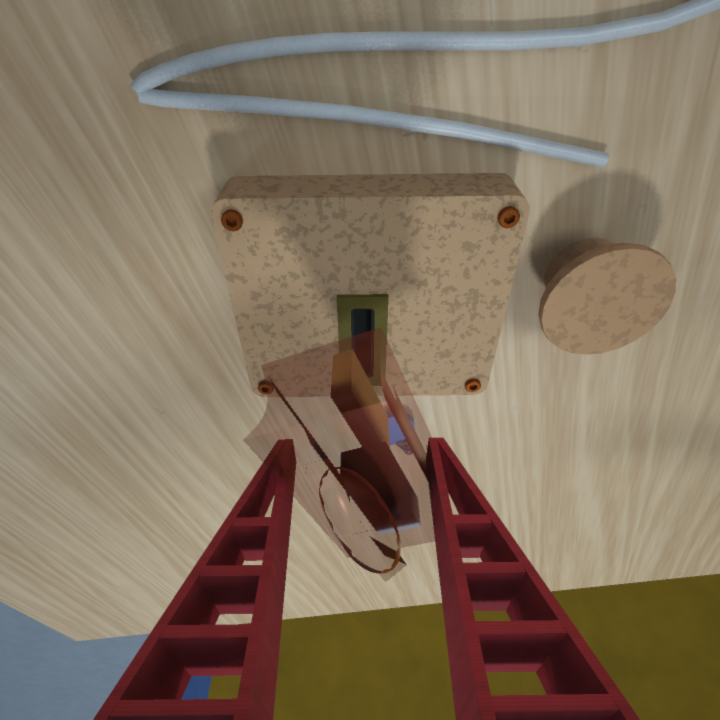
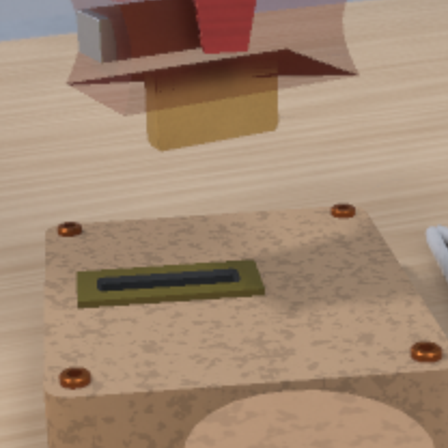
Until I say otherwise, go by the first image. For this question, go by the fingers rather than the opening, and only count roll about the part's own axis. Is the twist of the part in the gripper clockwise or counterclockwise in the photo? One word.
counterclockwise

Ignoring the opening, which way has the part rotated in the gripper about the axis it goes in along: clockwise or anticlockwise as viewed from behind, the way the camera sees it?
anticlockwise

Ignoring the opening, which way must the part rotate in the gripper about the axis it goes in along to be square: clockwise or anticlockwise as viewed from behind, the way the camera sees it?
clockwise

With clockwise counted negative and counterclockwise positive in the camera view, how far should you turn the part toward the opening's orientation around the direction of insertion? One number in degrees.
-21°

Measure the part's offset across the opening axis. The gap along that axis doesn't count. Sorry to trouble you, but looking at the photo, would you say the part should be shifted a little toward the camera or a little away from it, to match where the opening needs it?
away
